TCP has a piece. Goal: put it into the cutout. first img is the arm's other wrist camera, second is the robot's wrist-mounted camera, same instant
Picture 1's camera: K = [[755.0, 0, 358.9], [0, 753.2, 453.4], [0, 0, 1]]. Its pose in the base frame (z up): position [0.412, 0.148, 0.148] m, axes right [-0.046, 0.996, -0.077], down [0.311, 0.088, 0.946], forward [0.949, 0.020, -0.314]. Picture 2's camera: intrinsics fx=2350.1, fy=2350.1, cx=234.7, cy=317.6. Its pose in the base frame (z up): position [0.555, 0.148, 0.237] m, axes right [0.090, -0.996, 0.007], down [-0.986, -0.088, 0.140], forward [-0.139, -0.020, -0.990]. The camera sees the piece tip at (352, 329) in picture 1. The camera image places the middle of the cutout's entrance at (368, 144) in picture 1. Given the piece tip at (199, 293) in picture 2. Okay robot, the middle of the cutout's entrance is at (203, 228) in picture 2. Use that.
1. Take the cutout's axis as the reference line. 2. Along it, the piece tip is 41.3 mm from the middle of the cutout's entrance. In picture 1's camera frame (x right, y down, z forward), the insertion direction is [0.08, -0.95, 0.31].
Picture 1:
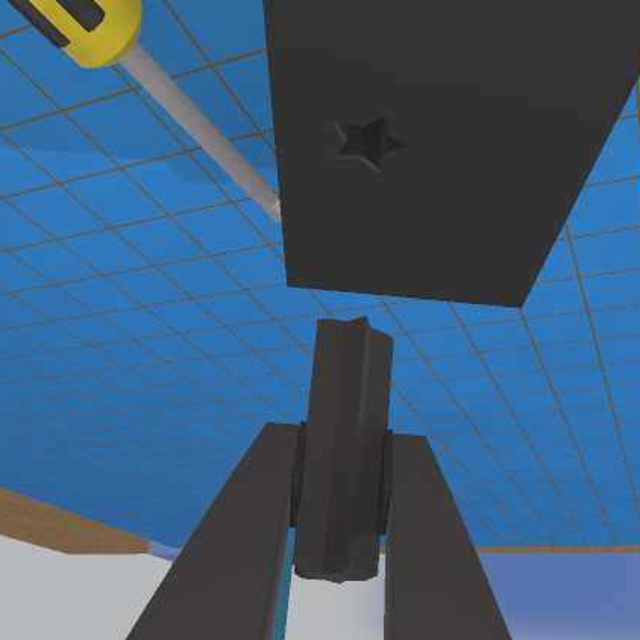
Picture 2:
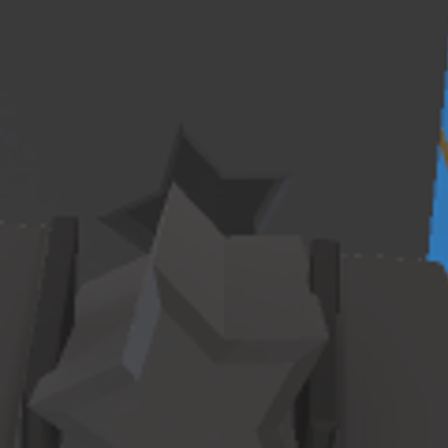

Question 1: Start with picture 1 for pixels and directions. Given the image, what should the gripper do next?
It's lined up and straight, so push it straight in.
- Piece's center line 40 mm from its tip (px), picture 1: (333, 545)
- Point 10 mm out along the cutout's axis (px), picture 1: (364, 185)
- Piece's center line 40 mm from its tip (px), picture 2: (190, 403)
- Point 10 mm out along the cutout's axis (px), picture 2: (203, 241)
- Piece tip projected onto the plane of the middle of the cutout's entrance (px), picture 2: (203, 228)
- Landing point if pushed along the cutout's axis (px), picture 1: (368, 143)
